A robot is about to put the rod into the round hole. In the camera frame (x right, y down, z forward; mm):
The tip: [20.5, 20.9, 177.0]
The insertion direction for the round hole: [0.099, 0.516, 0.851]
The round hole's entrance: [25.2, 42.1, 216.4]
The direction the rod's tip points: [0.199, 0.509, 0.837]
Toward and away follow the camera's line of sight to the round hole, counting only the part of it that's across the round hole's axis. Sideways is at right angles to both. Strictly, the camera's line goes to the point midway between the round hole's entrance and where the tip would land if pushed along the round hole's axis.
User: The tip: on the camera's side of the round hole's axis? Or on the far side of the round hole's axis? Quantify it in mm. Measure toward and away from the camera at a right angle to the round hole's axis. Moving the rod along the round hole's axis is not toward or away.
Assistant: camera's side, 2.3 mm

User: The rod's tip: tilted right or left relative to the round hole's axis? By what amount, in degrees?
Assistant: right, 6°

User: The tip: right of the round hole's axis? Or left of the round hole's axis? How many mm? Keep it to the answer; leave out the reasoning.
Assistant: left, 0.1 mm
